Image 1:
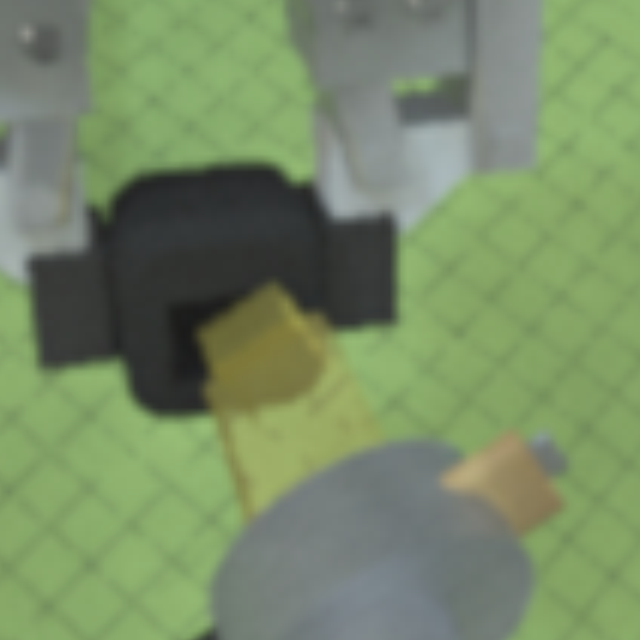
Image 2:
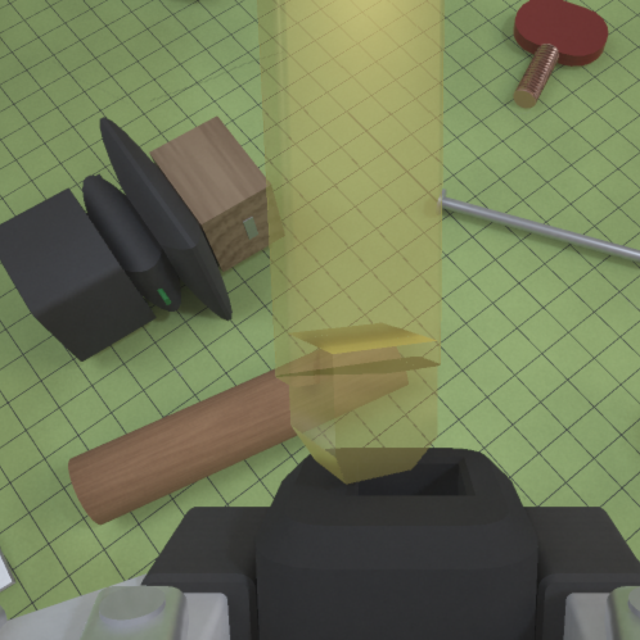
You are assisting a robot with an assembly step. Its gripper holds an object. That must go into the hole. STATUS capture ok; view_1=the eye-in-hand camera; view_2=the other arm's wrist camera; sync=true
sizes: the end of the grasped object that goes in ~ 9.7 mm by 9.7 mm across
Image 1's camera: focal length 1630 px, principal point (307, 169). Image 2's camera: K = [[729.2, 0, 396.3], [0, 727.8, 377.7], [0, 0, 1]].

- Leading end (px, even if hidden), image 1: (256, 327)
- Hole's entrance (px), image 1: (216, 341)
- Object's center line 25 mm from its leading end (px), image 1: (299, 437)
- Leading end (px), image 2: (362, 464)
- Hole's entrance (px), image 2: (409, 474)
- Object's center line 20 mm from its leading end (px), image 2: (358, 241)
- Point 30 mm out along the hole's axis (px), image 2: (410, 142)
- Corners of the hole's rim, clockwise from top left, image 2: (358, 458), (458, 458), (468, 493), (352, 493)
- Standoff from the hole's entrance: 1.7 mm
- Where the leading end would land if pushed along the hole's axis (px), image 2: (362, 482)
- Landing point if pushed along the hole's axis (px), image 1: (253, 319)

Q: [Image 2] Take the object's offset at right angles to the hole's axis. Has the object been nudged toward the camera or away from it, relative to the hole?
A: Toward it

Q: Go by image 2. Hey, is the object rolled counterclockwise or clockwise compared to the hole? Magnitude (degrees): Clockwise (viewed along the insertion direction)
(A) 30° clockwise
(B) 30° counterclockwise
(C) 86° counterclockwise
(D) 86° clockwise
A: B

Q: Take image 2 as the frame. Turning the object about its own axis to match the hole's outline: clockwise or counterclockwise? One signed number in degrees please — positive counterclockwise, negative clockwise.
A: -30

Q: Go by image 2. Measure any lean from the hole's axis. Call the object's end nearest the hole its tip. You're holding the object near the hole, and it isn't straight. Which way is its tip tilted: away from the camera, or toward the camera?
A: away

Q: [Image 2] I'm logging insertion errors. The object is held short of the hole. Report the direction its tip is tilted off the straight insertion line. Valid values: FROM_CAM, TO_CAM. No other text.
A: FROM_CAM
